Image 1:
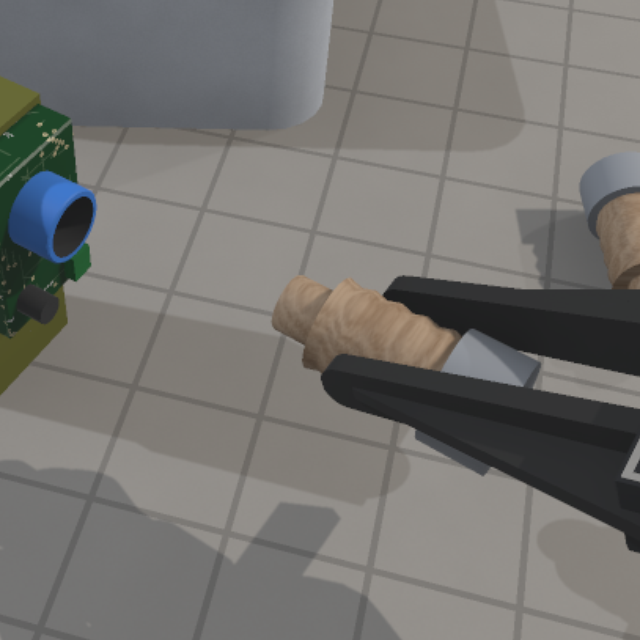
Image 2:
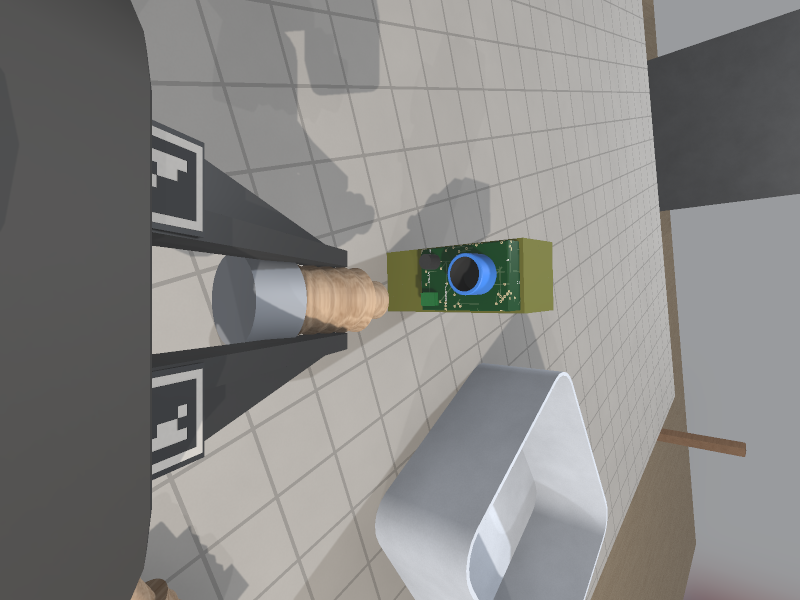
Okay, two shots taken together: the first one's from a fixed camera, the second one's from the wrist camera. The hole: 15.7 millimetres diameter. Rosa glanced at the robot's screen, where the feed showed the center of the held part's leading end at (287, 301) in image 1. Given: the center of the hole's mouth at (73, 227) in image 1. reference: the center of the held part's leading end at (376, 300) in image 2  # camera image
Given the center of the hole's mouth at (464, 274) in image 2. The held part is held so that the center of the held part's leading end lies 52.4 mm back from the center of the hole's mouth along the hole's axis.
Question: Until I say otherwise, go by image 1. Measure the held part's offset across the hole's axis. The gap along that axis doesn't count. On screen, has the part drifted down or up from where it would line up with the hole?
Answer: Up
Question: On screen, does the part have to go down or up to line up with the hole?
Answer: Down
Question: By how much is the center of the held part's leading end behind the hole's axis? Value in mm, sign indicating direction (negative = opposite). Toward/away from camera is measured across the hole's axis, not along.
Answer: 8
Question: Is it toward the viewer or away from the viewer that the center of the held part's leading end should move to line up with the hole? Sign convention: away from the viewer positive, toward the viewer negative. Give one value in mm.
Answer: -8
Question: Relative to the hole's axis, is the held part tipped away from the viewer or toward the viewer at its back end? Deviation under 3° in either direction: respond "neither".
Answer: neither
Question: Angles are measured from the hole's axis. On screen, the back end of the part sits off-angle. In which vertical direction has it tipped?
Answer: Down
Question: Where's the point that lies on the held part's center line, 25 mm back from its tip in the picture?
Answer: (385, 353)
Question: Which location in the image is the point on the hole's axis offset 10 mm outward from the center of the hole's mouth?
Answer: (107, 244)
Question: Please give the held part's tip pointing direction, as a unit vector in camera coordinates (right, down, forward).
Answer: [-0.82, -0.42, 0.39]
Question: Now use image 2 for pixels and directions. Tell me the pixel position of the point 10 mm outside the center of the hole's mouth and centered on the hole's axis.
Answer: (450, 273)
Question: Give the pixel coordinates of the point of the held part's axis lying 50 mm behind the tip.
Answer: (246, 300)
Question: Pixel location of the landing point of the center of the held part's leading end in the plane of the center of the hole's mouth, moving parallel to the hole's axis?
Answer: (459, 296)
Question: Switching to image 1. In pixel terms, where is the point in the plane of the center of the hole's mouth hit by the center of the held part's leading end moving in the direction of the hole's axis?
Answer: (99, 210)
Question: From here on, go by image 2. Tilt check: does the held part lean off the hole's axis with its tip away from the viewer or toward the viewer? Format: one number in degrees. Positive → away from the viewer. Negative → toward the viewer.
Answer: -1
